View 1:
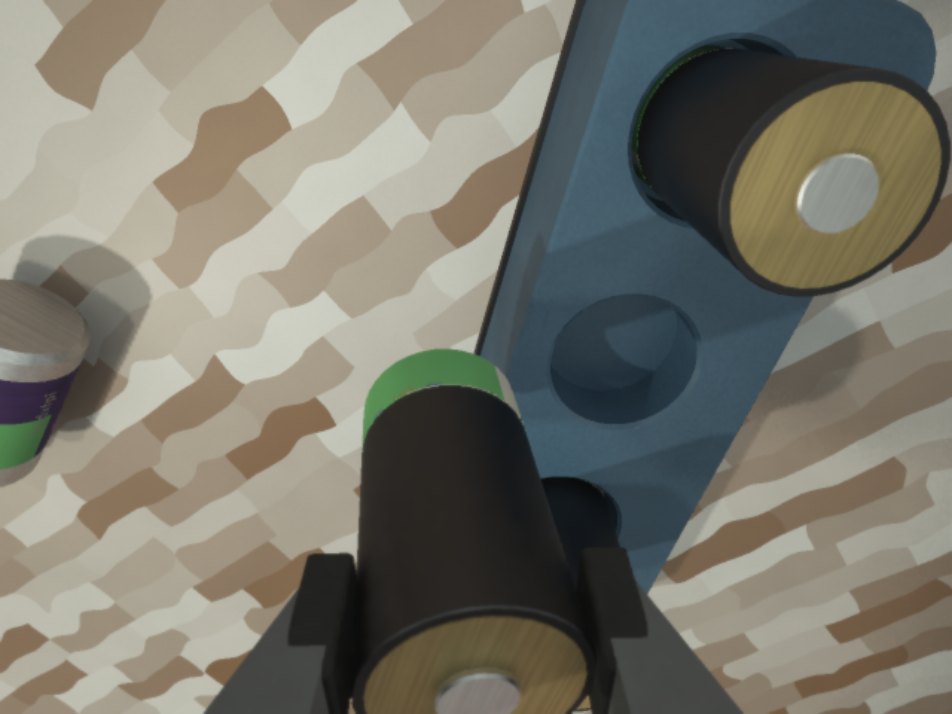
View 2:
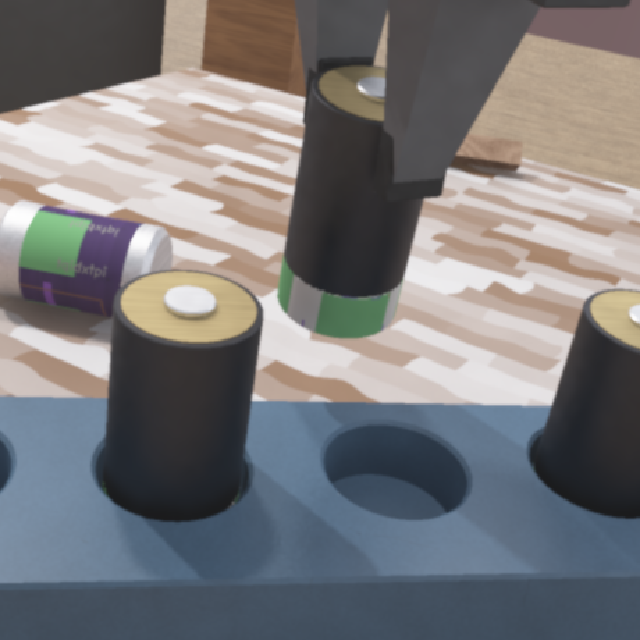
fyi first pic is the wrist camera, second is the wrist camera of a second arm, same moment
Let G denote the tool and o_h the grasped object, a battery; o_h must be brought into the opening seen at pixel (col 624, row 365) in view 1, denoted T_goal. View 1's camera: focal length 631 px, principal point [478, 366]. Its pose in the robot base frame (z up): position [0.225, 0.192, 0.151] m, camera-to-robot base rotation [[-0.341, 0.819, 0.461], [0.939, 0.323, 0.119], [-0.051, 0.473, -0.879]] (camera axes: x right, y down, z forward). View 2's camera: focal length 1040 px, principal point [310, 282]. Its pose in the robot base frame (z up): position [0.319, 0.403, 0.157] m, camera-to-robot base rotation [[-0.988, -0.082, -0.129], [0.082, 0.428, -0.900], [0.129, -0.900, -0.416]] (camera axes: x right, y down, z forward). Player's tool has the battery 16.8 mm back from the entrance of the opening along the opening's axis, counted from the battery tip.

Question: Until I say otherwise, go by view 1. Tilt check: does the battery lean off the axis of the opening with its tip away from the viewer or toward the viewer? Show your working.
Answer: Tip at [440, 413]
50 mm back along its center line: [477, 691]
If it were straight, that would be at [427, 684]
The difference has a component of 17.6 px away from the viewer
At about 6.24 px/mm, that's 17.6 / 6.24 = 2.8 mm
Its rear end leans asin(2.8 / 50) = 3° that way, so its tip points toward the viewer
Final answer: toward

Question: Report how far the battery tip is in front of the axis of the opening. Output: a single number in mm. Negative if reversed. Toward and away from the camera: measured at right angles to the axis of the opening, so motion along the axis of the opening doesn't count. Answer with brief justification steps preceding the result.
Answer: View 1: tip at [440, 413], opening at [624, 365]
View 2: tip at [336, 302], opening at [396, 466]
Let g be the gap along the axis, d the offset away from view 1's camera, and s the offset to the right in view 1
s ≈ -34.6 mm
In view 1 it looks -5.2 mm out along the axis: 0.54 g + 0.82 d + 0.21 s = -5.2
In view 2 it looks 31.0 mm out along the axis: 0.79 g - 0.46 d - 0.4 s = 31.0
Solving: g = 16.8 mm, d = -8.5 mm
Final answer: 8.5

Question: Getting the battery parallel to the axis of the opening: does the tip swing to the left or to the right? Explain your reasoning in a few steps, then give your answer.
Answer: Tip at [440, 413]
50 mm back along its center line: [477, 691]
If it were straight, that would be at [427, 684]
The difference has a component of 44.3 px to the right
At about 9.51 px/mm, that's 44.3 / 9.51 = 4.7 mm
Its rear end leans asin(4.7 / 50) = 5° that way, so its tip points to the left
Final answer: right

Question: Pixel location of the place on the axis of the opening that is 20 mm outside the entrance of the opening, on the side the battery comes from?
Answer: [651, 424]

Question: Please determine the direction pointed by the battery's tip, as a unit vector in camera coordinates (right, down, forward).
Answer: [-0.13, -0.52, 0.85]

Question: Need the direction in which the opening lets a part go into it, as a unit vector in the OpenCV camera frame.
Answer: [-0.03, -0.49, 0.87]

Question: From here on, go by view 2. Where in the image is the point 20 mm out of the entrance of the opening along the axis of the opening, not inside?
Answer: [415, 384]

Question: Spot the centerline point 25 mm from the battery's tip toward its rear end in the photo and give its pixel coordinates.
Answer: [356, 204]

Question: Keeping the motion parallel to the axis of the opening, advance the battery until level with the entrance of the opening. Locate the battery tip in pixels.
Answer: [324, 365]

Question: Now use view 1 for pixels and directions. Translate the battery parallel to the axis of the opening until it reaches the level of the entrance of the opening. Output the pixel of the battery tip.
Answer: [442, 365]

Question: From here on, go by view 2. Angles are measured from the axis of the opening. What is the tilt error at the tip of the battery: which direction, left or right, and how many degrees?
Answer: Left, 2°
